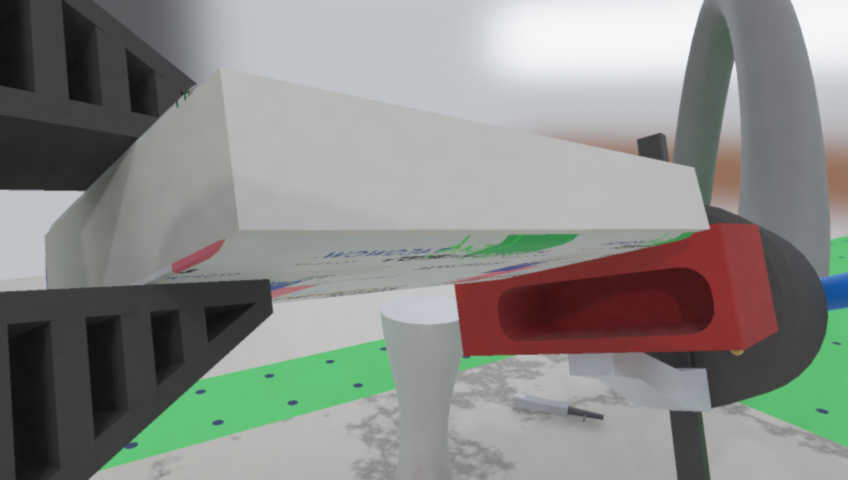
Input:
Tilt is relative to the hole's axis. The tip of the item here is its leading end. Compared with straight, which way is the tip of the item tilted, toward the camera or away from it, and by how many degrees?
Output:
Toward the camera, 2°

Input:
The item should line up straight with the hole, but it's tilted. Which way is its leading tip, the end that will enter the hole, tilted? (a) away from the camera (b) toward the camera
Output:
b

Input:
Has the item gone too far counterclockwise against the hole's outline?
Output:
Yes

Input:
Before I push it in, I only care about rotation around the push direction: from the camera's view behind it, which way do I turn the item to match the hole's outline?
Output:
Clockwise

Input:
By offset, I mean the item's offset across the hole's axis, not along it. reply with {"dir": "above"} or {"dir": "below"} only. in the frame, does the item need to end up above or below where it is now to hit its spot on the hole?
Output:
{"dir": "below"}

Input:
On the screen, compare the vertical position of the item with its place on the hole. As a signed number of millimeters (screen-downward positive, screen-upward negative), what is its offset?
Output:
-20.4 mm

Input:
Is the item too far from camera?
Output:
No
